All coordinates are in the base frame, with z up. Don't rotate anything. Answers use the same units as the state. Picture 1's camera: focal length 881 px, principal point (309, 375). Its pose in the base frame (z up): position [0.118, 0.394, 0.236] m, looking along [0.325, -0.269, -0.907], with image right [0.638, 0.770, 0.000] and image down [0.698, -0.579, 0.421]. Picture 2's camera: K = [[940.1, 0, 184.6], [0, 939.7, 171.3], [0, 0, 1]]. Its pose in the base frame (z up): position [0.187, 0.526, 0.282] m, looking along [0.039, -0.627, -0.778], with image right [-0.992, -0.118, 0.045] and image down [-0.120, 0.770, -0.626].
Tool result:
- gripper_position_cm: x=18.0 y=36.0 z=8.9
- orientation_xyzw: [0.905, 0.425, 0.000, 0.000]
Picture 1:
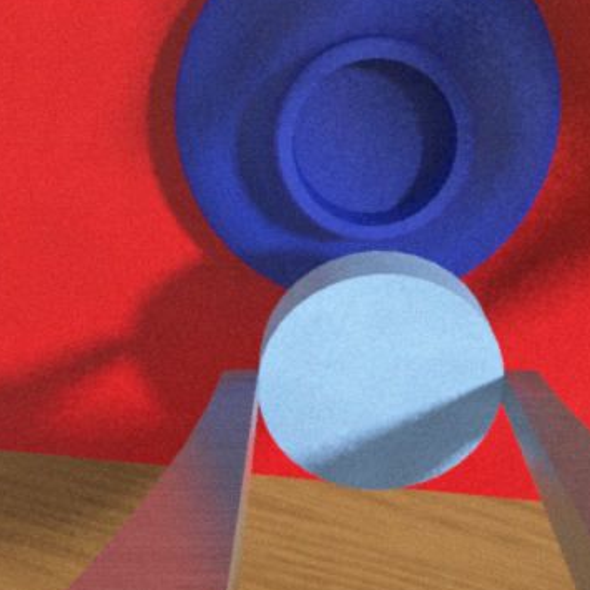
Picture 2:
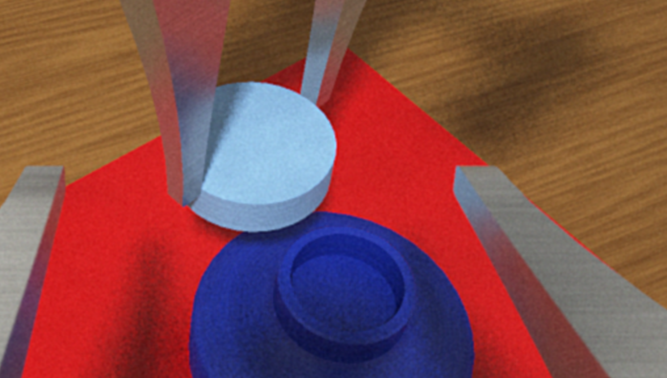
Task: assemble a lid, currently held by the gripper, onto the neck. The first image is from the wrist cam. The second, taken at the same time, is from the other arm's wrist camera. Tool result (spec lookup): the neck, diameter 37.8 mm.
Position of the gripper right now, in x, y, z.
x=18.0 y=36.0 z=8.9

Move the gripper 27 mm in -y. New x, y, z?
x=18.0 y=33.3 z=8.9
